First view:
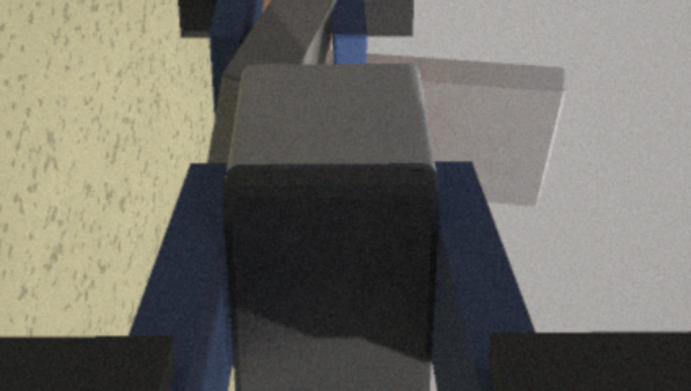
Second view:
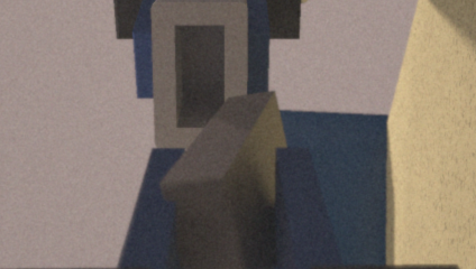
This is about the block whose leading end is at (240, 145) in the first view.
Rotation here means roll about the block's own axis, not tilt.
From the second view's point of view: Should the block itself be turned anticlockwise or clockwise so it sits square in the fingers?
clockwise
